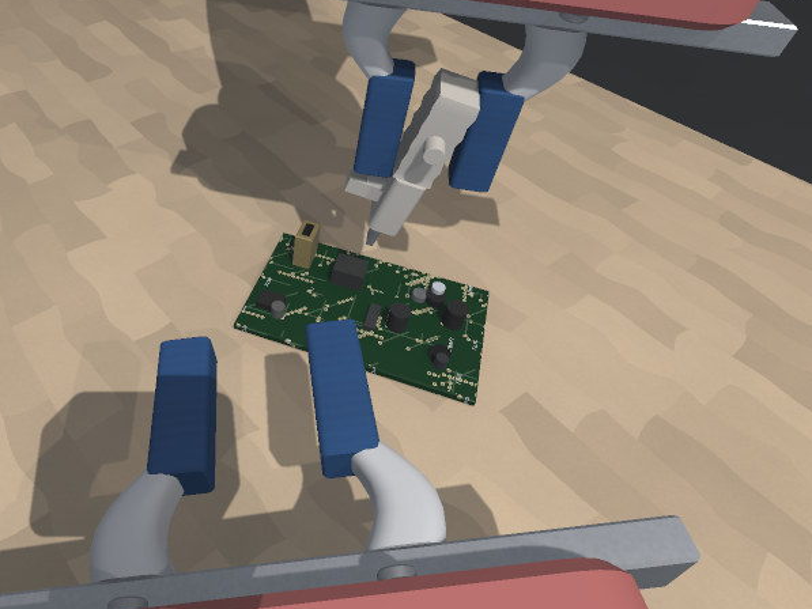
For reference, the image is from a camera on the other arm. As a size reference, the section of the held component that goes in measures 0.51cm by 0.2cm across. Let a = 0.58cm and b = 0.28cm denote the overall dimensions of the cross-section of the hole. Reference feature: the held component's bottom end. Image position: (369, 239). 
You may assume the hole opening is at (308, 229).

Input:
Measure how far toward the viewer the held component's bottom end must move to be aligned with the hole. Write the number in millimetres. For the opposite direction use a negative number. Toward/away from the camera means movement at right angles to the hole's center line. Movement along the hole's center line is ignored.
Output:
-4
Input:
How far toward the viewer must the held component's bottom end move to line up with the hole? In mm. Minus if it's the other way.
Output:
-4
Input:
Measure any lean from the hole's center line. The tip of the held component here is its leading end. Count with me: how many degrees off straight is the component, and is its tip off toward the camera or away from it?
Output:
7 degrees, away from the camera.
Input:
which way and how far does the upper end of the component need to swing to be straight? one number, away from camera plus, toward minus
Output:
+7°
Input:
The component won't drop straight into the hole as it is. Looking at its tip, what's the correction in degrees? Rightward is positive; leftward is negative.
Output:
+12°
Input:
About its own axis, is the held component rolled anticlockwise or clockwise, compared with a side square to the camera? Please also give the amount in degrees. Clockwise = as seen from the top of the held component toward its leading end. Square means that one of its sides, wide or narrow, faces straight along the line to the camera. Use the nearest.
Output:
Unclear from this view: probably between 4° clockwise and 26° anticlockwise. I'd look again from closer, or from another side.
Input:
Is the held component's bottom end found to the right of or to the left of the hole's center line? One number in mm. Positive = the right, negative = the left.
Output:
19
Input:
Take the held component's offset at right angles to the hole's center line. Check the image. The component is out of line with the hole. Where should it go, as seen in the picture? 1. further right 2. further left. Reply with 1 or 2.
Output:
2
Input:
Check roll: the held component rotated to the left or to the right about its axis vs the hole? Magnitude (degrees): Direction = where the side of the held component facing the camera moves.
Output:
Hard to tell from this view: somewhere between 4° right and 33° right. A closer look or another angle would help.
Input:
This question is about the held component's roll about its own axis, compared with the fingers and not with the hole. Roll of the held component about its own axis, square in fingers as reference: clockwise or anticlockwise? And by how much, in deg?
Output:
Can't tell exactly from this view: probably between 21° clockwise and 8° anticlockwise. I'd look again from closer, or from another side.
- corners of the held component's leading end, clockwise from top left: (367, 231), (373, 233), (372, 246), (365, 244)
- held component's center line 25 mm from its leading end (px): (404, 181)
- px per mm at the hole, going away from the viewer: 2.2
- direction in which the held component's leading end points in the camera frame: [-0.25, 0.57, 0.78]
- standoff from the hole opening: 4 mm
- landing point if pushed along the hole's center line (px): (367, 248)
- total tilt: 14°
